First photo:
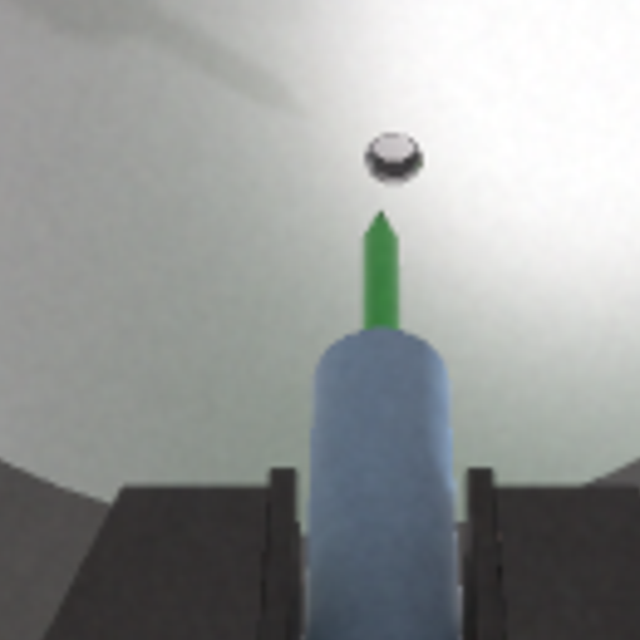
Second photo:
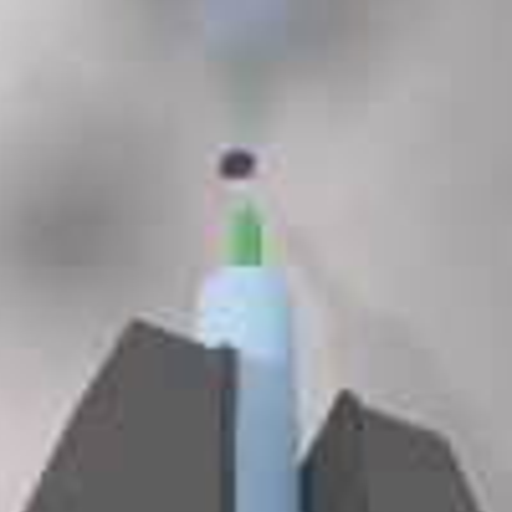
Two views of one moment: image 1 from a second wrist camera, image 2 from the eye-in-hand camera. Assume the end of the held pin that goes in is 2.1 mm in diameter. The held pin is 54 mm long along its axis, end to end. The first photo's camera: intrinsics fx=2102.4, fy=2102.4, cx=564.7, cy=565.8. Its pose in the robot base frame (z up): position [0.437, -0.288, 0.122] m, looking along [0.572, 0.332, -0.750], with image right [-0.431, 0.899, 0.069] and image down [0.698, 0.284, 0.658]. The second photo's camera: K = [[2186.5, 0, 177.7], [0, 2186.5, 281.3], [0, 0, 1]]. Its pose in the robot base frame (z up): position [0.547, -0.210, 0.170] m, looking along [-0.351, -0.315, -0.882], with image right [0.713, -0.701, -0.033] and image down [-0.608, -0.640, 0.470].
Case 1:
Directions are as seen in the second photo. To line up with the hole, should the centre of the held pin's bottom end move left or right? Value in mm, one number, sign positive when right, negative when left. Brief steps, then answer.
Tip at [247, 205], hole at [238, 168]
Gap along the axis ≈ 6.0 mm
Pushed straight in, it lands at [247, 172]
Its miss has a component of 9.4 px right
Scale that way ≈ 12.6 px/mm
Offset = 9.4 / 12.6 = 0.7 mm
So: -0.7
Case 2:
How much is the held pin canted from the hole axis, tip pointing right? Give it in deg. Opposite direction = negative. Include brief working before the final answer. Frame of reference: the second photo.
Tip at [247, 205]
30 mm back along its center line: [244, 409]
If it were straight, that would be at [244, 409]
The difference has a component of 0.0 px right
At about 15.42 px/mm, that's 0.0 / 15.42 = 0.0 mm
Its rear end leans asin(0.0 / 30) = 0° that way
So: 0
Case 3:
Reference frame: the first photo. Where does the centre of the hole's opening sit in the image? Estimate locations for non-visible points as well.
[394, 159]
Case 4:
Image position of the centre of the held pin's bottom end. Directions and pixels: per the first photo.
[380, 212]
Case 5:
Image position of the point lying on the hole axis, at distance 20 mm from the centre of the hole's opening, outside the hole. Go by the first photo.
[397, 356]
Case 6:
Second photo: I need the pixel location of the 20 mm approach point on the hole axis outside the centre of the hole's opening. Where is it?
[235, 287]
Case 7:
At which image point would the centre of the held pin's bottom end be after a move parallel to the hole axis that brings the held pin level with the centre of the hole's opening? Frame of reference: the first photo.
[380, 158]
